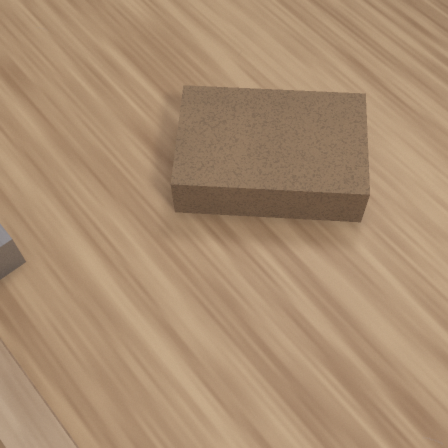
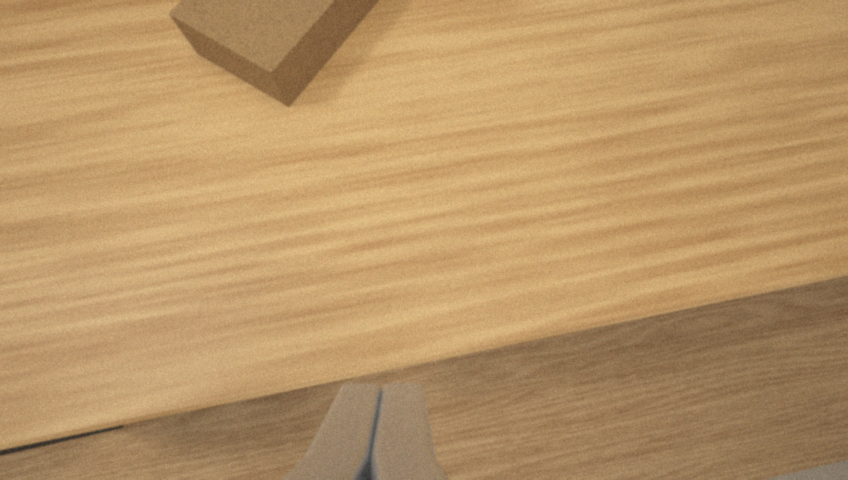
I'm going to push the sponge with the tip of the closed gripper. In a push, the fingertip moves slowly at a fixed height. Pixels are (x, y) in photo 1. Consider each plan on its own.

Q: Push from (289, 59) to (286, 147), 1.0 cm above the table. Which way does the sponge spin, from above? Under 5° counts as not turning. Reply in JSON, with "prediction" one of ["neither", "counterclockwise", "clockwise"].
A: {"prediction": "clockwise"}

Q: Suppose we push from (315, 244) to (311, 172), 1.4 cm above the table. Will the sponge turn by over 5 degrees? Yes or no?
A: Yes

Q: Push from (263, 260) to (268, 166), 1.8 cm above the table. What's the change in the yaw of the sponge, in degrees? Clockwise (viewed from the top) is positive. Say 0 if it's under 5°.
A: 0

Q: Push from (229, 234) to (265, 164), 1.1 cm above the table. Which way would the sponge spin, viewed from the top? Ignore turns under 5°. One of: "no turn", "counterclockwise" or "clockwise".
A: no turn

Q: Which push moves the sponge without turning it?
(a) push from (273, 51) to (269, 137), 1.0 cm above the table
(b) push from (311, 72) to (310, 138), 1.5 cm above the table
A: (a)
